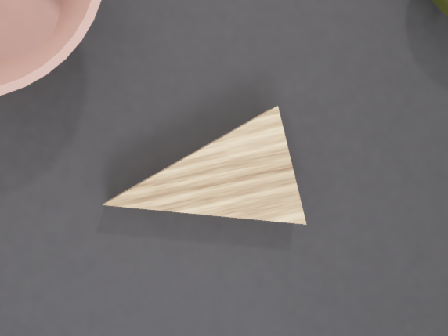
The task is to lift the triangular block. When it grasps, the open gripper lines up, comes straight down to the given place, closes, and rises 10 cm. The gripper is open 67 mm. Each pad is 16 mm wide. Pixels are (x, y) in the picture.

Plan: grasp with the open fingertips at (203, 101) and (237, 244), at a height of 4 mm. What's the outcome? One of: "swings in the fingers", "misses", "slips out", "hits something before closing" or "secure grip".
secure grip
